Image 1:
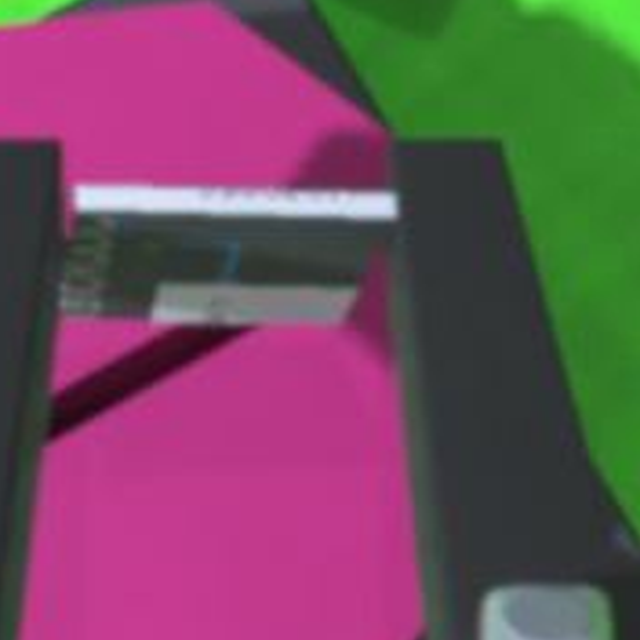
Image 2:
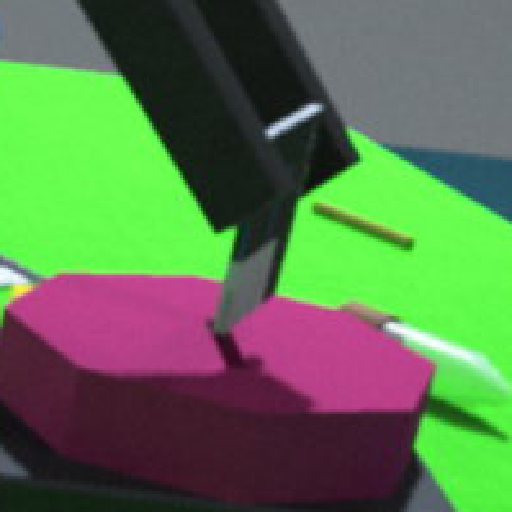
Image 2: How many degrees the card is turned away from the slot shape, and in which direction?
30° clockwise

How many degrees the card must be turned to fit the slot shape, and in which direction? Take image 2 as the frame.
30° counterclockwise

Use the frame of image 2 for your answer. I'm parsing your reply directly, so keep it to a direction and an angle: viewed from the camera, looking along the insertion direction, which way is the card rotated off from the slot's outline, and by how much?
clockwise 30°

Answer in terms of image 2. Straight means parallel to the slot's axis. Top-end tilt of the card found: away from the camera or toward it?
The top end is tilted 6° toward the camera.

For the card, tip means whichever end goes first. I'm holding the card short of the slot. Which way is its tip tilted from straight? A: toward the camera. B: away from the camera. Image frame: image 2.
B

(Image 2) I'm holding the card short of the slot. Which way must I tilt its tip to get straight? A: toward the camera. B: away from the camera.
A

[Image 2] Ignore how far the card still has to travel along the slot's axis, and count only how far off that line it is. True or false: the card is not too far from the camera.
True

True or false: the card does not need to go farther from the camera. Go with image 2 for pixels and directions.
False

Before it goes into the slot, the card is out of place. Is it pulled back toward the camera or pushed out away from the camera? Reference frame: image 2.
Pulled back

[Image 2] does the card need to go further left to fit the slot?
yes

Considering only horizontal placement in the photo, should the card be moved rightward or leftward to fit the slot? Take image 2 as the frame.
It should be moved leftward.

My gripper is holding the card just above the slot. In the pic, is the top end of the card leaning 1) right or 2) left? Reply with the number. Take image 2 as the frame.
1

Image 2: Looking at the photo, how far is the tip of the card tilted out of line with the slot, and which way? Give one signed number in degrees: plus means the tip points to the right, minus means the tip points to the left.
-2°

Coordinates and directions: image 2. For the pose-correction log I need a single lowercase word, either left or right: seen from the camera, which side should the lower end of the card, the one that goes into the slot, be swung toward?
right
